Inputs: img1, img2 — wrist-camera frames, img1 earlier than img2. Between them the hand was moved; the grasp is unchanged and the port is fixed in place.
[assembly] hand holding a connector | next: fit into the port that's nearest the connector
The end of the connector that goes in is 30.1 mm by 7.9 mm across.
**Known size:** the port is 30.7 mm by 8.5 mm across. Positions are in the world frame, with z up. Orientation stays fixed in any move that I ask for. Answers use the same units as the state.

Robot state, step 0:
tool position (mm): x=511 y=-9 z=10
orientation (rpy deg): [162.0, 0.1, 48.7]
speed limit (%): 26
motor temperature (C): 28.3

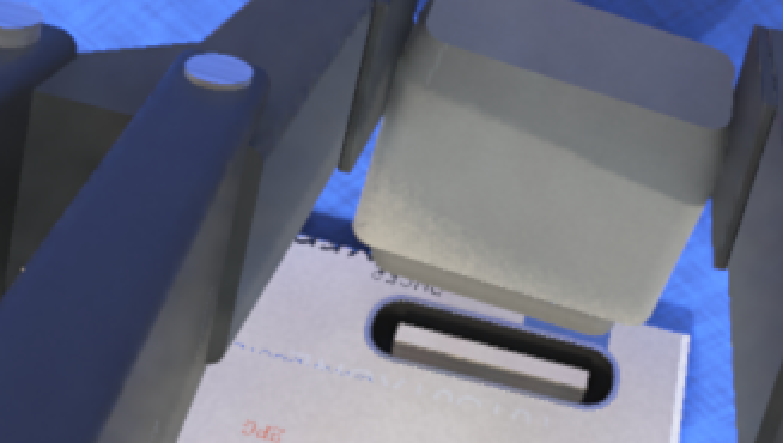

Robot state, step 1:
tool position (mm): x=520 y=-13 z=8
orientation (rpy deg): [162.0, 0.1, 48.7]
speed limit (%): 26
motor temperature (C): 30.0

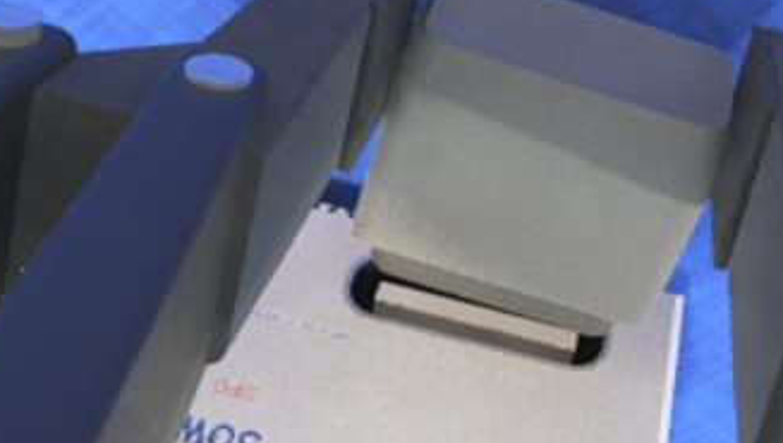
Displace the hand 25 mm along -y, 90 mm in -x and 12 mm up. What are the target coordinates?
x=430 y=-38 z=20
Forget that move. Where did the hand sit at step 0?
x=511 y=-9 z=10
